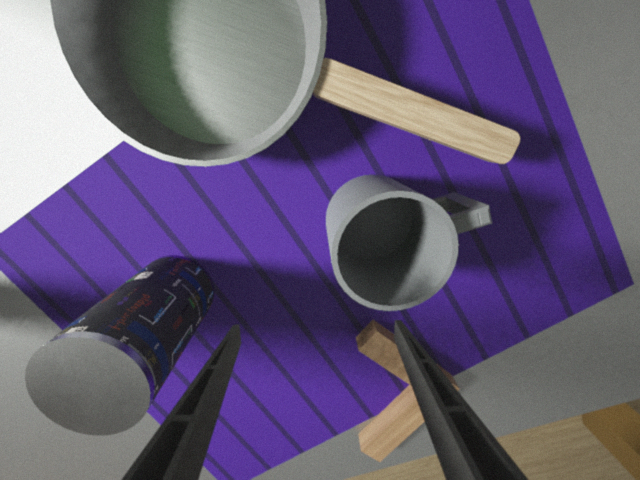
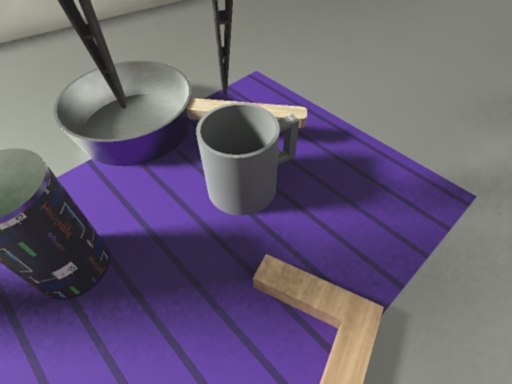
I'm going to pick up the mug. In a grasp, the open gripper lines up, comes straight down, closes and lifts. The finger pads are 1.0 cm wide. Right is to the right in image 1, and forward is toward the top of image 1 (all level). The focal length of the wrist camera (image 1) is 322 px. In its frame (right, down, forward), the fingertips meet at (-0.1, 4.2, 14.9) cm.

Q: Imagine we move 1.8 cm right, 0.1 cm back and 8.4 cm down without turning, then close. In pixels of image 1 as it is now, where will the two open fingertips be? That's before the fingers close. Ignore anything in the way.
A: (291, 265) and (391, 263)

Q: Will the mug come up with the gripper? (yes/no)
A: yes
